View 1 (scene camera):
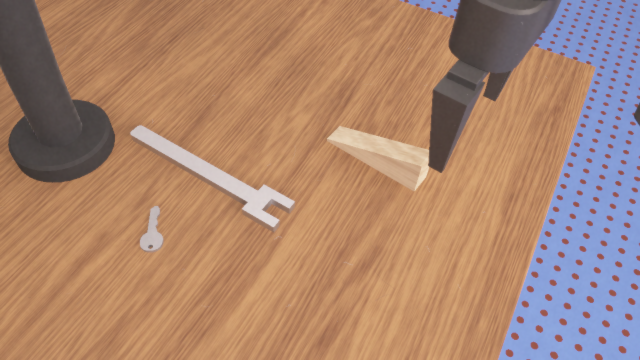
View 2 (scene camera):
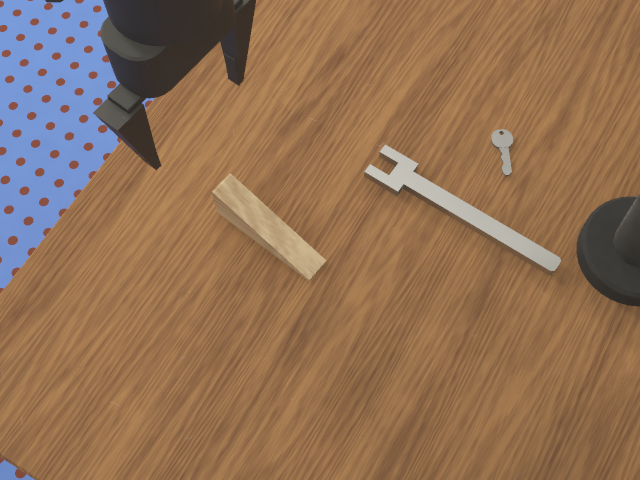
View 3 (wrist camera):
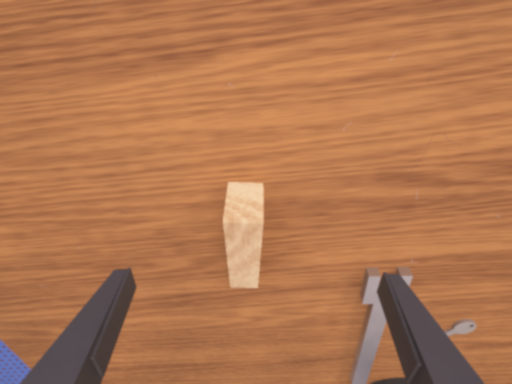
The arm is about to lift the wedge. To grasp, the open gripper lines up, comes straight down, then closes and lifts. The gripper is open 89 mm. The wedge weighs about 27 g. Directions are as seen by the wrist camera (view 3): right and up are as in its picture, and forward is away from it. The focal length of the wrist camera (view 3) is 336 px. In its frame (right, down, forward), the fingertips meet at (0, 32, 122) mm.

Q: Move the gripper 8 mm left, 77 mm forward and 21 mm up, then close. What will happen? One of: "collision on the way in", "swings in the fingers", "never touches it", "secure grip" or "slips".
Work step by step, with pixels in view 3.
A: Open fingertips: (167, 208) and (317, 210)
Their height above the table: 21 mm
Way in: clear.
The fingers overlap it by 15 mm from their tips.
Width at the pads: 21 mm
Once gripped, the pads press on it head-on.
Weight: about 27 g
Center of mass: (244, 237), 33 mm horizontally from the middle of where it's gripped
The pads can hold that.
Answer: secure grip

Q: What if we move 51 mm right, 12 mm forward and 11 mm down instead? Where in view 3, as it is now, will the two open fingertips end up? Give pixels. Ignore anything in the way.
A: (272, 297) and (497, 301)

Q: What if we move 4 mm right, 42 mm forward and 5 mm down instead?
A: (172, 265) and (356, 268)

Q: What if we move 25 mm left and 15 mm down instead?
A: (63, 319) and (309, 324)

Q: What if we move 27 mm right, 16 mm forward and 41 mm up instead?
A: (212, 167) and (430, 171)

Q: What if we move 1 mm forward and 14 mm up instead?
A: (135, 237) and (378, 241)

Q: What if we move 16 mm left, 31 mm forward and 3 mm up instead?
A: (122, 253) and (318, 257)

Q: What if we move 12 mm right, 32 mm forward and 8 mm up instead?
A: (186, 241) and (380, 244)

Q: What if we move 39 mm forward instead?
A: (163, 255) and (349, 258)
